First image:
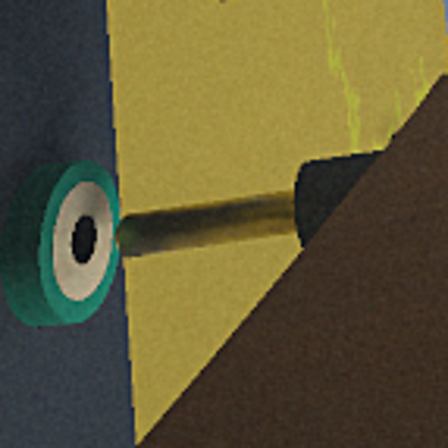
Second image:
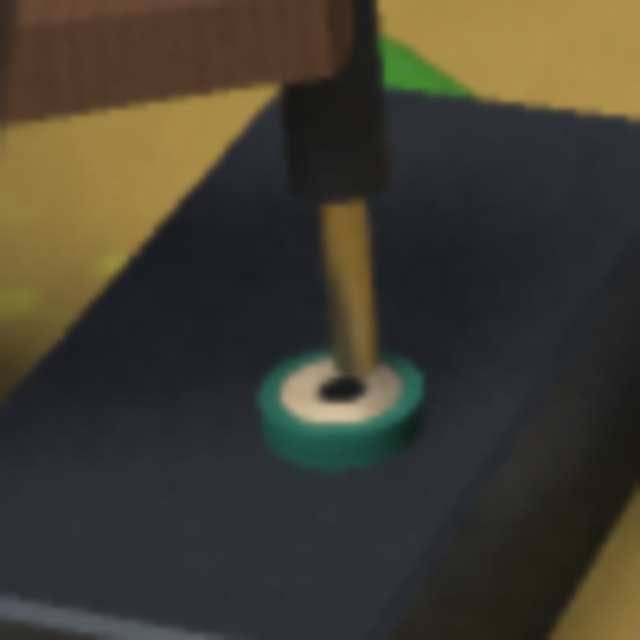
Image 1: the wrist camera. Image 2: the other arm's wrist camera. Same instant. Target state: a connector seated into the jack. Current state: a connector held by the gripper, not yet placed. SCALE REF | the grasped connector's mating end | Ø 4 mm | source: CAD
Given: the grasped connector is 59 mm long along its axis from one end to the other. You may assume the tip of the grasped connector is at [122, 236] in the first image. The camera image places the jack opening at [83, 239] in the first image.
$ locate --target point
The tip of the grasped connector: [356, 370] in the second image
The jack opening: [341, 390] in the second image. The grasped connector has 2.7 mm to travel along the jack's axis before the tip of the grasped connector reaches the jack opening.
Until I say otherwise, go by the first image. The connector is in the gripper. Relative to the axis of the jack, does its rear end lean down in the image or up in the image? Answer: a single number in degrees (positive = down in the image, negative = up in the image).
-3

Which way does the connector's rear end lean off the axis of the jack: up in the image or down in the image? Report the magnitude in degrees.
3 degrees up

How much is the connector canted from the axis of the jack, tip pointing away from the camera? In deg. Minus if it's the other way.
2

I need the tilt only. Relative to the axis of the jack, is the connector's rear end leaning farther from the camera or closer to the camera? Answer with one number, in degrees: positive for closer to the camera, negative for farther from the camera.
2
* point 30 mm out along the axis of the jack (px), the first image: [407, 211]
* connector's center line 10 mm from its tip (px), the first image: [226, 221]
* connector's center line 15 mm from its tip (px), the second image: [342, 213]
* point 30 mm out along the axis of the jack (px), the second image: [312, 85]
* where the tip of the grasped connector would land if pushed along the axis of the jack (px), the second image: [358, 397]
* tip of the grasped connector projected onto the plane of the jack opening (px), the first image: [94, 239]
